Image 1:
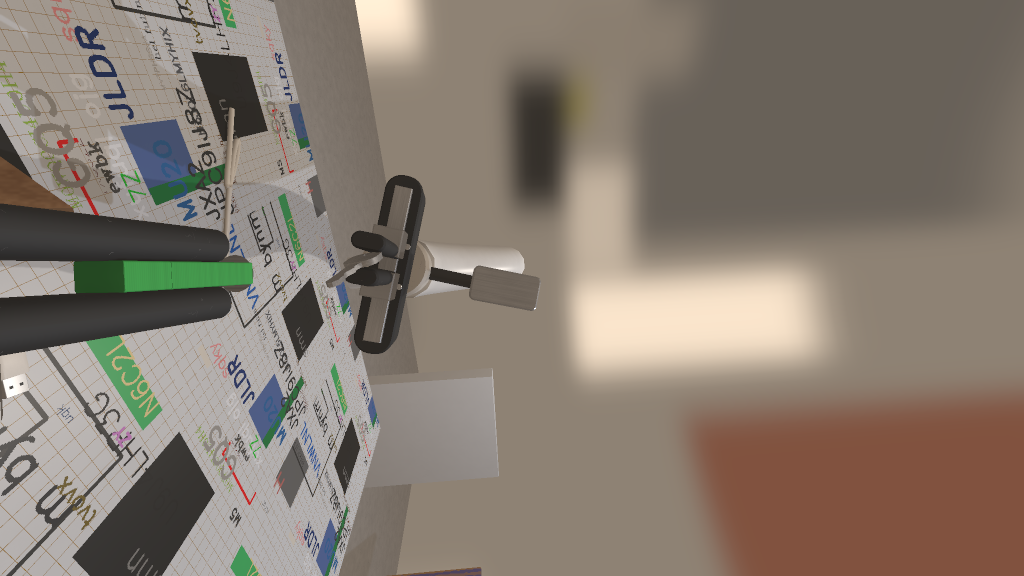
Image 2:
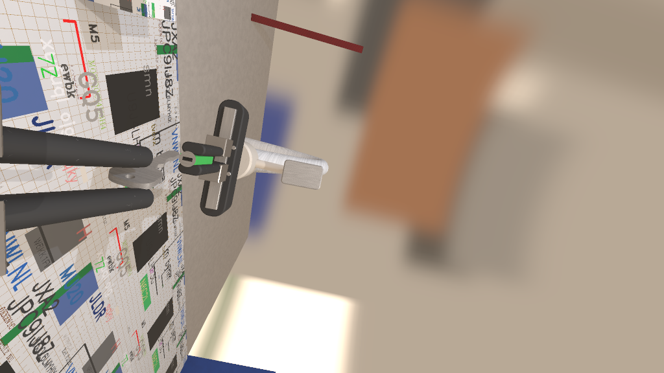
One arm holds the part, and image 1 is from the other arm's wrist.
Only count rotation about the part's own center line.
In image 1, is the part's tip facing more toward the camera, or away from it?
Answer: Toward
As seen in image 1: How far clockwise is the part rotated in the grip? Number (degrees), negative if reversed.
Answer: -22
